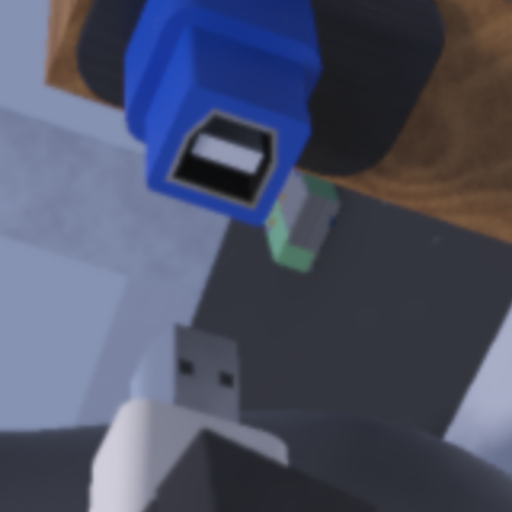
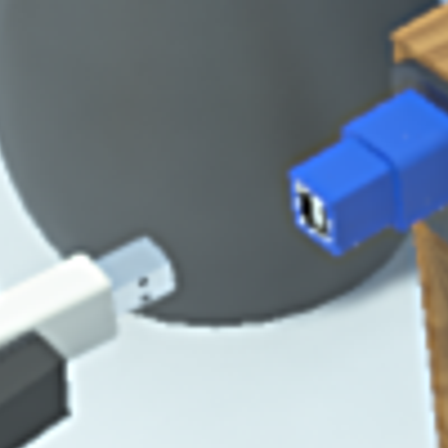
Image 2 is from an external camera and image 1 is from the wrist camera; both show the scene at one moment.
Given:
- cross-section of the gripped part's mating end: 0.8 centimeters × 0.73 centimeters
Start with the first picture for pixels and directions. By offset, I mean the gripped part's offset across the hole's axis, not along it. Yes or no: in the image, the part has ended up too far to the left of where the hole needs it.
Yes
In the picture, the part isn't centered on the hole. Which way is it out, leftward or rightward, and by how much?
Leftward, 4.5 mm
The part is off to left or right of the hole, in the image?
Left
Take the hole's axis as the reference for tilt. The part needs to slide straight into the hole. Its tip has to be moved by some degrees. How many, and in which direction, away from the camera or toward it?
4 degrees, away from the camera.
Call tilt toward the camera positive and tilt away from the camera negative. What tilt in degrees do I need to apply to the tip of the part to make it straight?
-4°
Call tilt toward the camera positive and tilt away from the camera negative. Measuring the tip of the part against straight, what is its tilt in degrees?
+4°
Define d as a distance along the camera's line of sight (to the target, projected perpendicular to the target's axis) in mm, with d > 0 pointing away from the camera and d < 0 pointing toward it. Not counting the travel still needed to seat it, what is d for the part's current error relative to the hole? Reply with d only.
3.7
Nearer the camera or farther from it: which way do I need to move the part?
Nearer the camera.
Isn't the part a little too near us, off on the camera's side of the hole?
No
